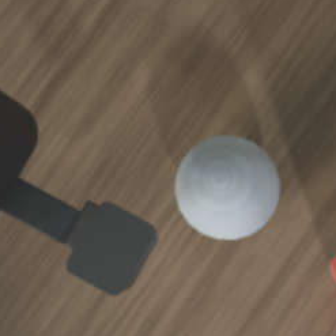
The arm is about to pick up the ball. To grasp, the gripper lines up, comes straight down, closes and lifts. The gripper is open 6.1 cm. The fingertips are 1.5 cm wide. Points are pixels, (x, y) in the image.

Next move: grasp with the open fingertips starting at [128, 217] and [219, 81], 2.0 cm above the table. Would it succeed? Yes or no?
No
